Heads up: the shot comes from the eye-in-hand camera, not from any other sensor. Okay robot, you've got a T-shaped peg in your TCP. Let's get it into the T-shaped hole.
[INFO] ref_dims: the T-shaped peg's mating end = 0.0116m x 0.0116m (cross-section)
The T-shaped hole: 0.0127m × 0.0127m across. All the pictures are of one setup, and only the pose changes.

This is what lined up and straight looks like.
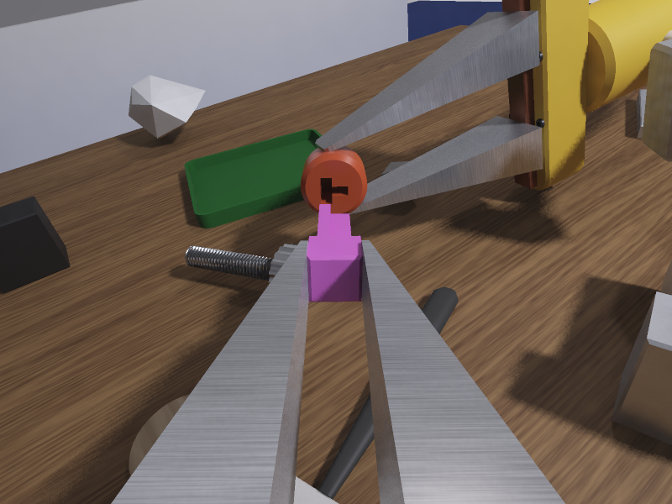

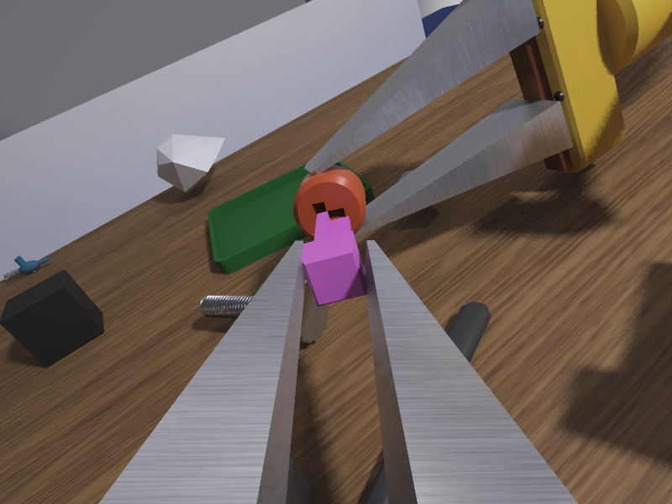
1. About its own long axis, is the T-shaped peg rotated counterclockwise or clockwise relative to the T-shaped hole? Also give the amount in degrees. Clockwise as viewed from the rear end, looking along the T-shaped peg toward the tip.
counterclockwise, 3.6°
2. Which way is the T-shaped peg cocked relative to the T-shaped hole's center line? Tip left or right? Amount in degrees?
left, 3.1°
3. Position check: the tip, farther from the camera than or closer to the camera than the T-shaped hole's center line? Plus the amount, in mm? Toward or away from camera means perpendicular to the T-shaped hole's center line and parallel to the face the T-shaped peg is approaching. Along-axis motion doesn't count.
closer, 0.9 mm
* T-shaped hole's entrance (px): x=330, y=215
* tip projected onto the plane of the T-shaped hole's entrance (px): x=336, y=214
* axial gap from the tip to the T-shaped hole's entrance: 9.6 mm

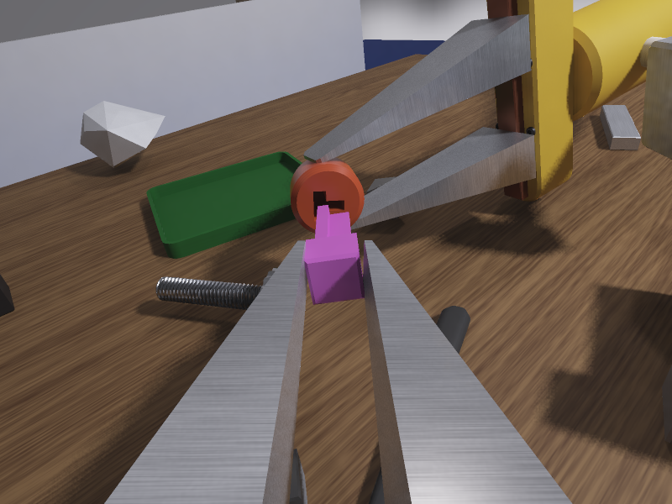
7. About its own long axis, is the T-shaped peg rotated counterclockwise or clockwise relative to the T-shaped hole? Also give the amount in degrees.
counterclockwise, 8.4°
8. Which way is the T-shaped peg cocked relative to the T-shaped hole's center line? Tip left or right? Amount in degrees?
right, 7.1°
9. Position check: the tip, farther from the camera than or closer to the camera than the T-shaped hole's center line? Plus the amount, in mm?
farther, 2.2 mm
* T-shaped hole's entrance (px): x=329, y=205
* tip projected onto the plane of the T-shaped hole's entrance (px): x=332, y=210
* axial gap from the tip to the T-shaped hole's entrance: 9.0 mm

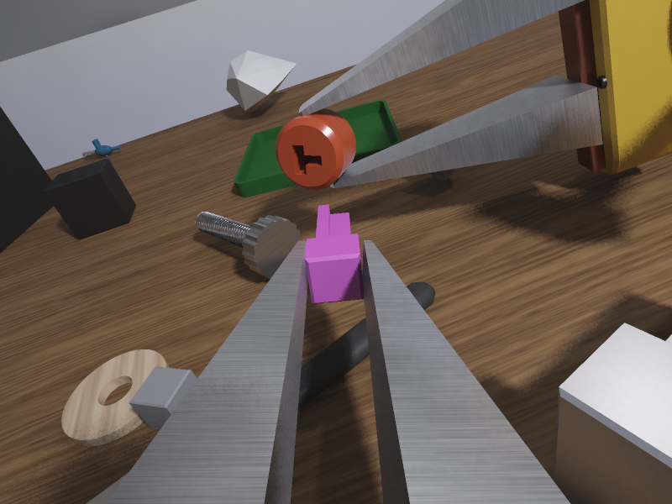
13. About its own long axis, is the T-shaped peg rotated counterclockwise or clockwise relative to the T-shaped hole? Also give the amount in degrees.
counterclockwise, 2.0°
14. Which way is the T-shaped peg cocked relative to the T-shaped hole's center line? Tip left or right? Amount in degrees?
left, 20.0°
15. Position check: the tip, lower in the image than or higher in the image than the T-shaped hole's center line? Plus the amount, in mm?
lower, 16.5 mm
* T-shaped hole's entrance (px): x=307, y=160
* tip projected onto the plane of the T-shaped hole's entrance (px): x=346, y=202
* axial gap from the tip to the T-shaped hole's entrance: 14.5 mm

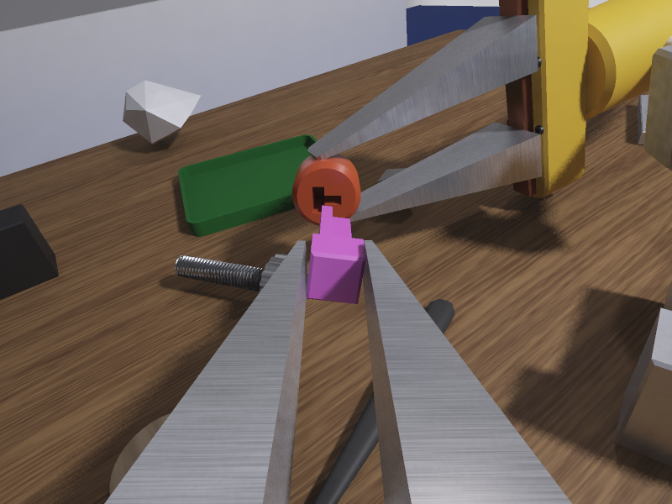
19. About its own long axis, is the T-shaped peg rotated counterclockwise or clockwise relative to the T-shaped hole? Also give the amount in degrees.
clockwise, 7.8°
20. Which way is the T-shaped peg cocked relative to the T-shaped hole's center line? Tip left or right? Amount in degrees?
right, 0.1°
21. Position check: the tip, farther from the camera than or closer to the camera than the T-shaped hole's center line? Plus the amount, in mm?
closer, 0.1 mm
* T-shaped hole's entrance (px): x=326, y=200
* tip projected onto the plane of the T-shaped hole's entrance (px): x=334, y=200
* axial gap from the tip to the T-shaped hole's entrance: 22.7 mm

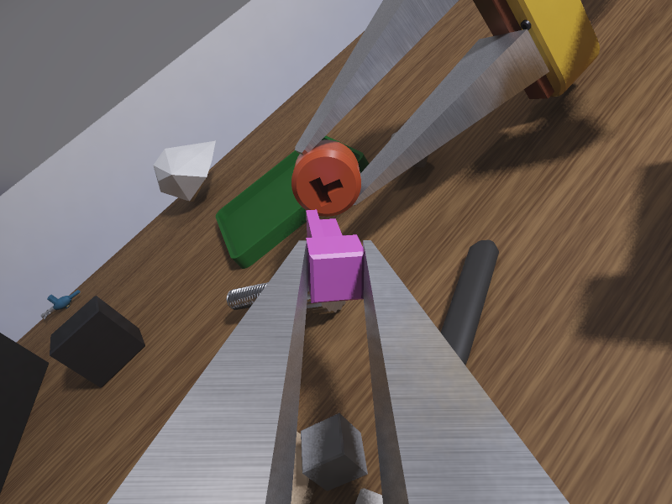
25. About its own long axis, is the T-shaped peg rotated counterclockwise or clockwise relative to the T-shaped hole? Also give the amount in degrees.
clockwise, 23.7°
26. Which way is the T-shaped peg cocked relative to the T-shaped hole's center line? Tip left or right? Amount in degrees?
left, 7.3°
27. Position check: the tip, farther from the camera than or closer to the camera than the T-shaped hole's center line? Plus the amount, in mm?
farther, 6.2 mm
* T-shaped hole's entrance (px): x=328, y=188
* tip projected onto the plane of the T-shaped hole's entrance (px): x=322, y=202
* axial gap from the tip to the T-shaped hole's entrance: 22.7 mm

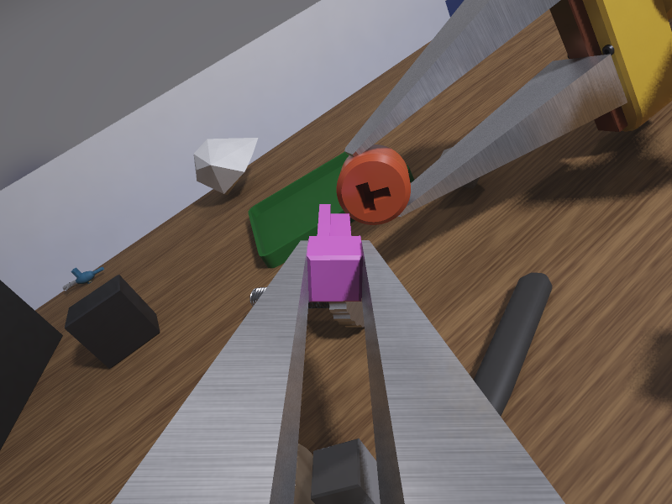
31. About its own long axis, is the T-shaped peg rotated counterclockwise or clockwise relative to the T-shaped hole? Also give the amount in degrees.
clockwise, 18.0°
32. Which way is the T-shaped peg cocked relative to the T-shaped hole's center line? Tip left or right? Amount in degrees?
left, 6.3°
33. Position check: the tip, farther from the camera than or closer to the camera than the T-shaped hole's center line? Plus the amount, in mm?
farther, 7.7 mm
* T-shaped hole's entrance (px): x=374, y=195
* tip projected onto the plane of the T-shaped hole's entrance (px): x=337, y=207
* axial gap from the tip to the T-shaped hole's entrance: 11.9 mm

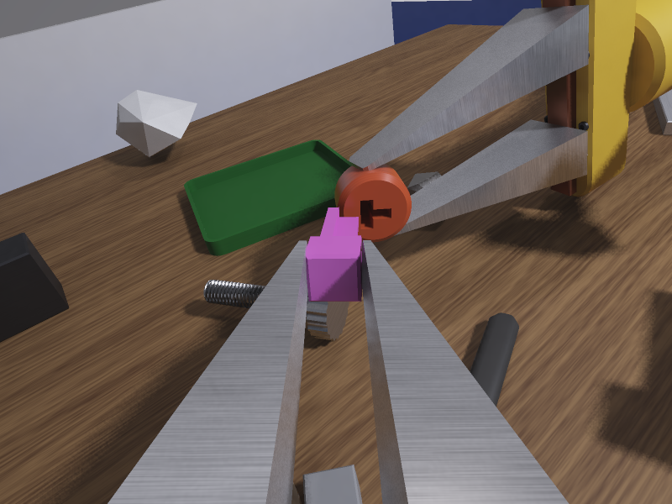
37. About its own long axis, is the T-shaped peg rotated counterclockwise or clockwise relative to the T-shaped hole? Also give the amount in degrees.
counterclockwise, 0.9°
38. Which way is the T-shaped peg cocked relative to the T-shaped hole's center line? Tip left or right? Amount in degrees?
right, 7.8°
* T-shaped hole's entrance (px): x=376, y=214
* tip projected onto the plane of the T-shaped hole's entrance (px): x=342, y=215
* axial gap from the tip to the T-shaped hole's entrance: 5.0 mm
